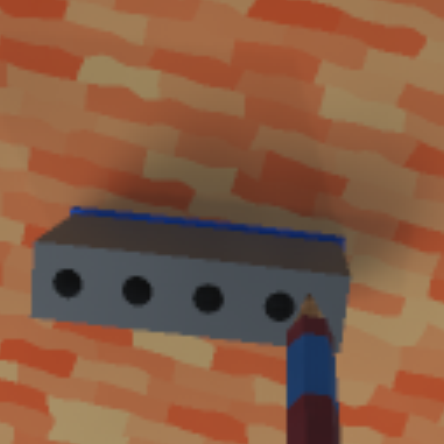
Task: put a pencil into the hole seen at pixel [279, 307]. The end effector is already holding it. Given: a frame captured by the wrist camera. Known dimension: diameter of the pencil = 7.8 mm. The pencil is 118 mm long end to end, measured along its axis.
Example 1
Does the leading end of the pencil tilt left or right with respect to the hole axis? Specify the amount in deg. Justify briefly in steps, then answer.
Leading end at (309, 296)
30 mm back along its center line: (312, 393)
If it were straight, that would be at (314, 348)
The difference has a component of 1.6 px left
At about 6.75 px/mm, that's 1.6 / 6.75 = 0.2 mm
Its tail end leans asin(0.2 / 30) = 0° that way
So: 0°
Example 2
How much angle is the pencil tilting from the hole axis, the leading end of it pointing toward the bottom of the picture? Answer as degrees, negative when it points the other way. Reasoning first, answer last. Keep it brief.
Leading end at (309, 296)
30 mm back along its center line: (312, 393)
If it were straight, that would be at (314, 348)
The difference has a component of 47.8 px toward the bottom of the picture
At about 6.36 px/mm, that's 47.8 / 6.36 = 7.5 mm
Its tail end leans asin(7.5 / 30) = 14° that way, so its leading end points toward the top of the picture
So: -14
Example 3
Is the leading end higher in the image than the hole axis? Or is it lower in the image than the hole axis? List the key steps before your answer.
Leading end at (309, 296), hole at (279, 307)
Gap along the axis ≈ 80.7 mm
Pushed straight in, it lands at (301, 219)
Its miss has a component of 87.0 px toward the top of the picture
Scale that way ≈ 3.58 px/mm
Offset = 87.0 / 3.58 = 24.3 mm
So: higher
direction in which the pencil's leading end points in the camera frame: [-0.02, -0.53, 0.85]
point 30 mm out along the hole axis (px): (279, 340)
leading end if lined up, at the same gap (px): (277, 421)
